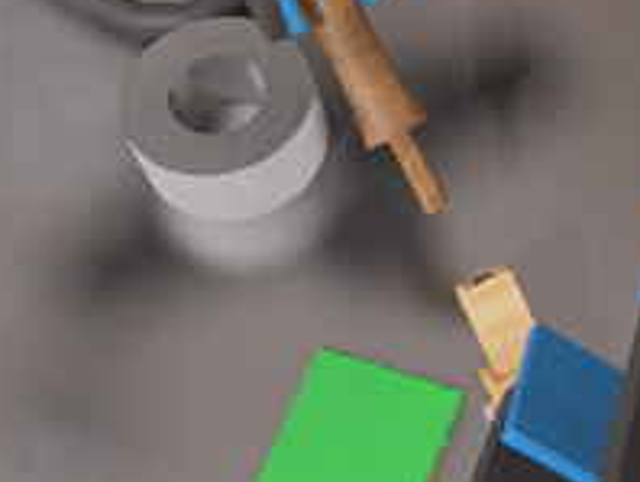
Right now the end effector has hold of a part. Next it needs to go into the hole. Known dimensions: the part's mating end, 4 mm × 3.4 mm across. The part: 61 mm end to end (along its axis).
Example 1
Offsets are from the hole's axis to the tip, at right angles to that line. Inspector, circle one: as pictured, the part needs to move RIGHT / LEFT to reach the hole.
Right
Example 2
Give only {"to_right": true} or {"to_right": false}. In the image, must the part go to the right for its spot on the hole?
{"to_right": true}
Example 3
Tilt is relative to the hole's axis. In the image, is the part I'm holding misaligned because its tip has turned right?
Yes
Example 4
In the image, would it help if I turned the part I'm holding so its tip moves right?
No
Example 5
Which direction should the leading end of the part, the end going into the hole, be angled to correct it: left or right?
left
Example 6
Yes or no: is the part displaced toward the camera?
No
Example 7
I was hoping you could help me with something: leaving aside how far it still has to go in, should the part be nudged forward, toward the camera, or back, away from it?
forward
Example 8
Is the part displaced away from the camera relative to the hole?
Yes
